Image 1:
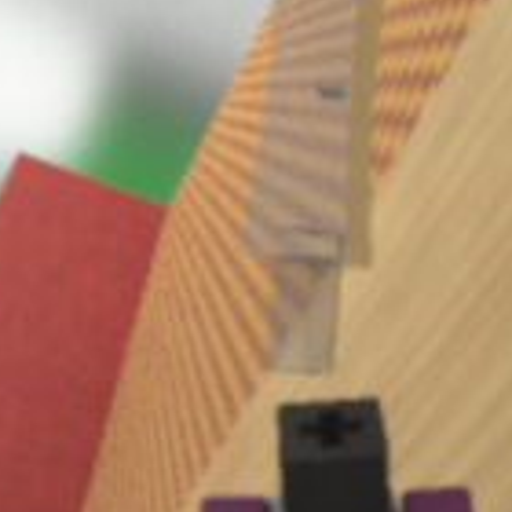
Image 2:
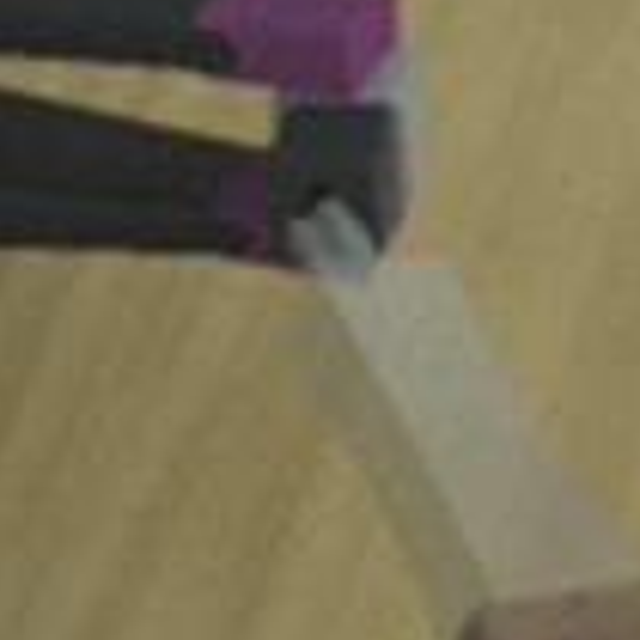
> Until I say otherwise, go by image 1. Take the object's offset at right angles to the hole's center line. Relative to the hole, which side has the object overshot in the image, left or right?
Left
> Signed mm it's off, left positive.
3 mm
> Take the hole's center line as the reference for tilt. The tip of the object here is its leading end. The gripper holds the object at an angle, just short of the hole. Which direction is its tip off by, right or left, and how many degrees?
Left, 8 degrees
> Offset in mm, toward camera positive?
-1 mm
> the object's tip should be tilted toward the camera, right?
no
